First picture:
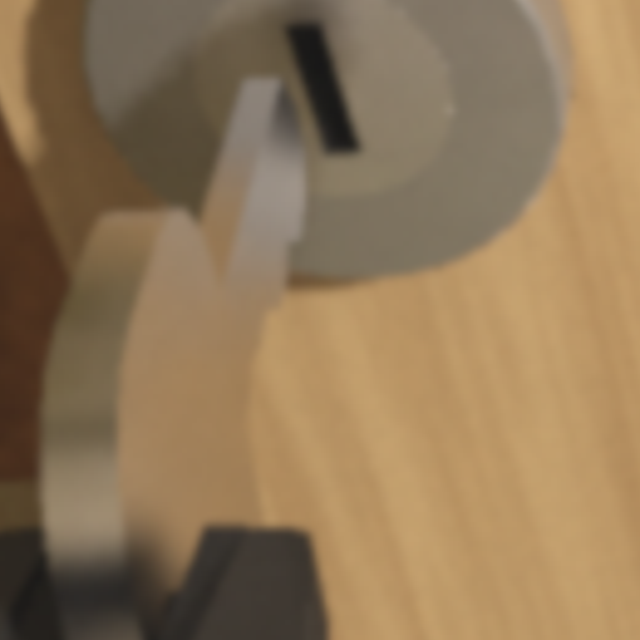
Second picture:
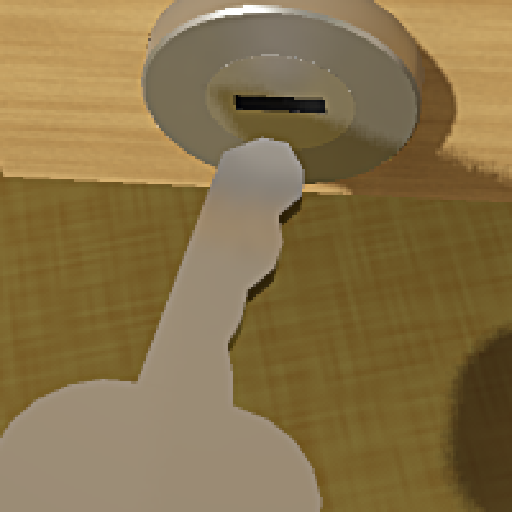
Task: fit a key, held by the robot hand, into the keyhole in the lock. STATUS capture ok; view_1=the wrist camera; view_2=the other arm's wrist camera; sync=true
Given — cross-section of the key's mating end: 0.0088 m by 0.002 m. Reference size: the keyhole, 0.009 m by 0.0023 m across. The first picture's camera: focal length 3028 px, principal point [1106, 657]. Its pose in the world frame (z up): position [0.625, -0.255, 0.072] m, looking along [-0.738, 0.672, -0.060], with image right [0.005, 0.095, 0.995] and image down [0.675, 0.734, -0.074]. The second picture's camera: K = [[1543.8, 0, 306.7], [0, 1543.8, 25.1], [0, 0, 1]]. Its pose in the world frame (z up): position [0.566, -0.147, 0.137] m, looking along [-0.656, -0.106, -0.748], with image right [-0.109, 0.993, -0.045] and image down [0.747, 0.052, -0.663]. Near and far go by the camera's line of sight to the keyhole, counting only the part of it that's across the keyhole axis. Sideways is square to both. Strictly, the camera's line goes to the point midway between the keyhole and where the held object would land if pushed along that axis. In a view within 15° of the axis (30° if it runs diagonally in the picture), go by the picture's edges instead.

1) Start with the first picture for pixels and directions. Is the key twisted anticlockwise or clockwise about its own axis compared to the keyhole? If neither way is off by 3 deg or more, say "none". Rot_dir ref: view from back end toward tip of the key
clockwise
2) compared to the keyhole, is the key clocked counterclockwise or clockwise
clockwise
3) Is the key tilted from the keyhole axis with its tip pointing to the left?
yes
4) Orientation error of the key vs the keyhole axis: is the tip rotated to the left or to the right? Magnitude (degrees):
2 deg left
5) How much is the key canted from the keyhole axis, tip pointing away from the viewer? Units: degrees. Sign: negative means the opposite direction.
10
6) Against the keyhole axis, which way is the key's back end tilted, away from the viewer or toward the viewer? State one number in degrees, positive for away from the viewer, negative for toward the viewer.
-10
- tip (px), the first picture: [282, 128]
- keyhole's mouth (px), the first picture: [323, 89]
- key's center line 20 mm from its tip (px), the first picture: [235, 294]
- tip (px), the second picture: [274, 147]
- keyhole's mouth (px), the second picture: [280, 104]
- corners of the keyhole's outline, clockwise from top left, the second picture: [233, 94], [325, 98], [326, 113], [235, 109]
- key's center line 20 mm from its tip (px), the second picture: [219, 309]
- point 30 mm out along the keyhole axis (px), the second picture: [242, 377]
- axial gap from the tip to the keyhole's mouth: 4 mm
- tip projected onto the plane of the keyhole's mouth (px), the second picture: [279, 113]
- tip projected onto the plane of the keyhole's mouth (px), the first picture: [295, 89]
